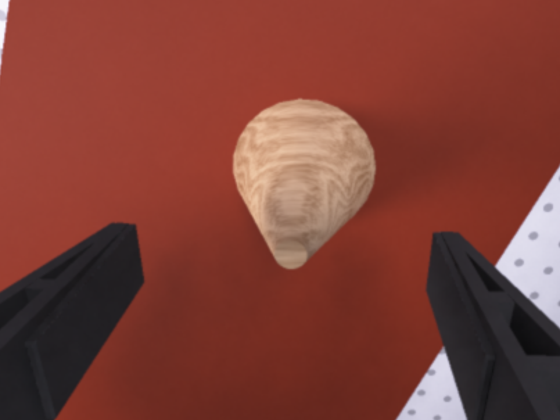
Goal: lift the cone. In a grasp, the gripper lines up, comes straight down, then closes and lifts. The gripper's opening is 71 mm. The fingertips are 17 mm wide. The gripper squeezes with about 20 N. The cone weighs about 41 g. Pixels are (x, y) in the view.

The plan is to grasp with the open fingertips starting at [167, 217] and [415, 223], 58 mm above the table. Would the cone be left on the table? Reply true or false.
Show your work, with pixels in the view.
Way in: clear.
The fingers overlap it by 8 mm from their tips.
Width at the pads: 13 mm
Once gripped, the pads press on it about 20° from head-on.
Weight: about 41 g
Center of mass: [301, 188], 3 mm horizontally from the middle of where it's gripped
The pads can hold that.
Answer: false
